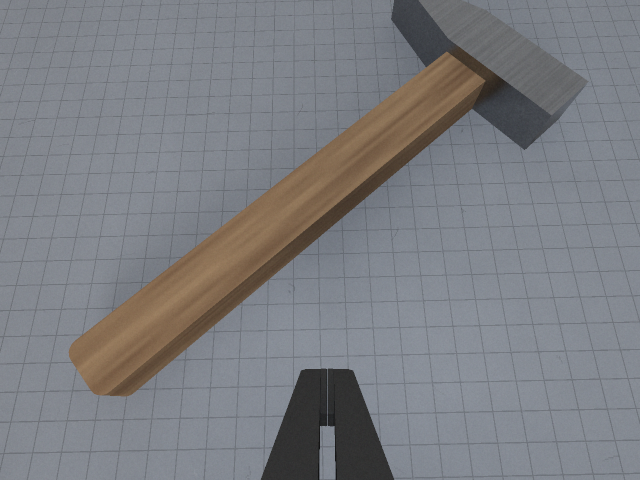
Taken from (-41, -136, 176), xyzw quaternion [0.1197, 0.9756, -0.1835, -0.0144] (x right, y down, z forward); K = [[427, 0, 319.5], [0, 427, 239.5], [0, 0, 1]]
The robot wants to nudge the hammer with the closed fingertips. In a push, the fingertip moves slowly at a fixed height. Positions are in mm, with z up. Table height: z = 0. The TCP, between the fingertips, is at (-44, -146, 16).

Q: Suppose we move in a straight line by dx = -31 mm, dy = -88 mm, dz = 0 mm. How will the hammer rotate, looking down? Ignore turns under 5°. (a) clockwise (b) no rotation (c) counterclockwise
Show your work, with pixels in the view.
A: The push goes from (327, 374) to (346, 152).
In the view, it goes mostly up.
The center of mass is at (465, 80). Projected to the push's height, it's at (467, 76).
The push's line passes left of the center of mass.
Pushing up, left of the center of mass, turns it clockwise.
Answer: a
